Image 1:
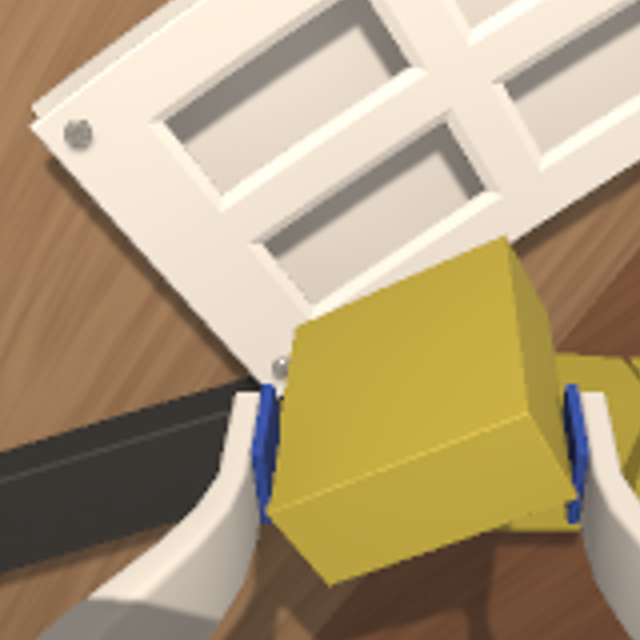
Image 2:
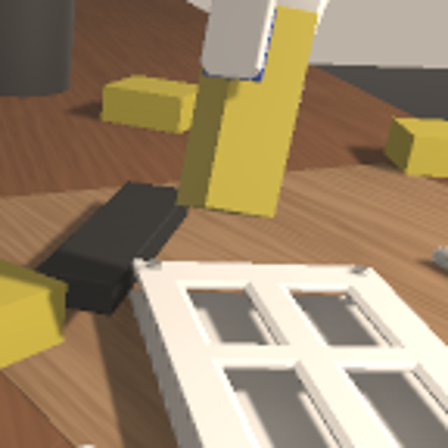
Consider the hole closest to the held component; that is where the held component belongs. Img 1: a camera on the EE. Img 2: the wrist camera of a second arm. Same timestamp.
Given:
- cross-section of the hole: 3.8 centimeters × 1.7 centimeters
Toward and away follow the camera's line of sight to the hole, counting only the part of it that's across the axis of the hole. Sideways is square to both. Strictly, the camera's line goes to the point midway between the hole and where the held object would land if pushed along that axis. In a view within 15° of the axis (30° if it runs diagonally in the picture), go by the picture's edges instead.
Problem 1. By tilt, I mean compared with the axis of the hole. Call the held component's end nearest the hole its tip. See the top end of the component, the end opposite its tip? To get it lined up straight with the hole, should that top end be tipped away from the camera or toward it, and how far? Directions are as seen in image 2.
Toward the camera, 17 degrees.
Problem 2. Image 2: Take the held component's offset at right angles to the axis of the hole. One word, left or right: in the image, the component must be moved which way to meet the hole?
right
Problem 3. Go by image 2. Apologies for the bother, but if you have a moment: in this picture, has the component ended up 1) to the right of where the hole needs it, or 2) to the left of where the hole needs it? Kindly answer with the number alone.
2
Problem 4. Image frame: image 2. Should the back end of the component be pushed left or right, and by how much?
Left, 3°
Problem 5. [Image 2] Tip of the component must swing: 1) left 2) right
2
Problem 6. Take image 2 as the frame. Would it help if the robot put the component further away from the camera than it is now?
No
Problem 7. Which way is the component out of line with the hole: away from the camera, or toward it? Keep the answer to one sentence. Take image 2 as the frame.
It is out of line away from the camera.
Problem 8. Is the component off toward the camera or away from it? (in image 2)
away
